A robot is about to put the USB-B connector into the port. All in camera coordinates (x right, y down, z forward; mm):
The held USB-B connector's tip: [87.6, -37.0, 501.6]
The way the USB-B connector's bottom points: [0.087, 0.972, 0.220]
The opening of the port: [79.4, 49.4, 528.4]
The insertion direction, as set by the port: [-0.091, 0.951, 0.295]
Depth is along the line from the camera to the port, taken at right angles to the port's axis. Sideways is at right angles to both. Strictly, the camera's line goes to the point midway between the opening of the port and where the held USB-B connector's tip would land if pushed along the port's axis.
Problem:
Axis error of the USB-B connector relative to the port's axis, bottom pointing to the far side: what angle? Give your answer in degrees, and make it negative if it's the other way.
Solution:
-2
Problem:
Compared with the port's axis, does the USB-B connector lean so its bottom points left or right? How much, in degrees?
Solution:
11° right
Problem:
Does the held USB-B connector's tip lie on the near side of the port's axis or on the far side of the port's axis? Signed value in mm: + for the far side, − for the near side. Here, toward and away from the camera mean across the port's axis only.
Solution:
0.0
